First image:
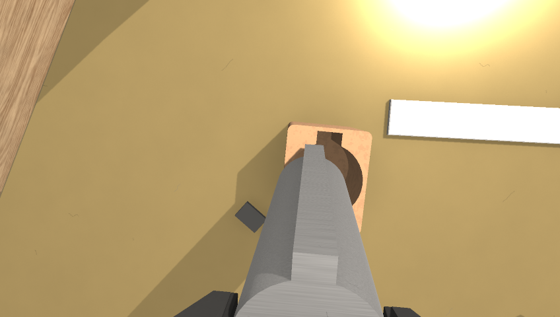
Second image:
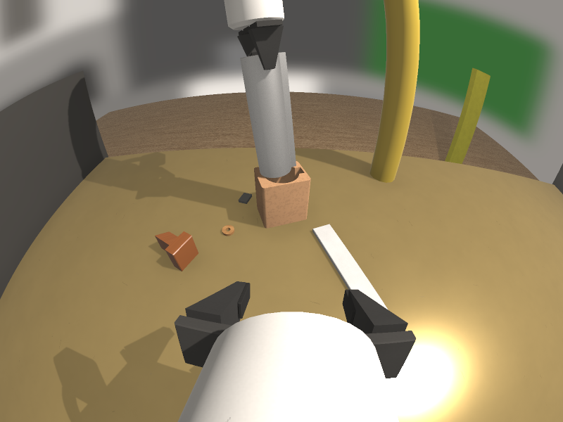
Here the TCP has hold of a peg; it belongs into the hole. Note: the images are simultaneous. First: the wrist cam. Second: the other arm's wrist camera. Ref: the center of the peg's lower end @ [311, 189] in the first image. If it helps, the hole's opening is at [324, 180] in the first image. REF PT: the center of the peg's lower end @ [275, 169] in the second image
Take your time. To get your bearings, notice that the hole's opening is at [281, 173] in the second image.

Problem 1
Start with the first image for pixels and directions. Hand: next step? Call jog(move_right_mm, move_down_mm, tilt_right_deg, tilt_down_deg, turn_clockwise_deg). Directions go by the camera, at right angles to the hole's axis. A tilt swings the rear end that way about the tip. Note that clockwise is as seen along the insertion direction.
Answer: jog(8.3, -5.0, 3, -5, 2)
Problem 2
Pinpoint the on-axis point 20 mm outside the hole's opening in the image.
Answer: [327, 186]
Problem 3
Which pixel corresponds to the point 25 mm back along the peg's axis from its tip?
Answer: [310, 202]
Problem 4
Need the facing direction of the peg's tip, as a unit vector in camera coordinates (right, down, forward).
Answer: [0.08, -0.21, 0.97]
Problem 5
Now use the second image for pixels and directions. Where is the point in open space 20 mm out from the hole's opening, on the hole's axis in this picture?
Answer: [281, 159]
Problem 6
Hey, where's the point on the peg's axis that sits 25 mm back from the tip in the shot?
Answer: [273, 152]
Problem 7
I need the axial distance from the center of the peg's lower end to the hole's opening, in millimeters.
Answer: 2
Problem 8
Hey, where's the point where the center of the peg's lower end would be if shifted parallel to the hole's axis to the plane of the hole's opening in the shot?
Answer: [275, 171]
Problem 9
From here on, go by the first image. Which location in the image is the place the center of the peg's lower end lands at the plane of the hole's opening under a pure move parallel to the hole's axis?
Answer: [310, 188]
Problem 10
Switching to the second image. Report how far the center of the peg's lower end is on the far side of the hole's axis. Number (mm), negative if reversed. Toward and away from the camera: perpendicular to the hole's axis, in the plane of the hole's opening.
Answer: 6
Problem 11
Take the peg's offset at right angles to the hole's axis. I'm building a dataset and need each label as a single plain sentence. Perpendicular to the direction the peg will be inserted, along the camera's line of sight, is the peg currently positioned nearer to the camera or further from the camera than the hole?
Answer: It is positioned further from the camera.
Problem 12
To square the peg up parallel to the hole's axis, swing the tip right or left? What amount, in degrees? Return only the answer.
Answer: 6° left
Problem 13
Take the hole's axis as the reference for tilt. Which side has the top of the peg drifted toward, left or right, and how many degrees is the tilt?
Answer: Left, 6°
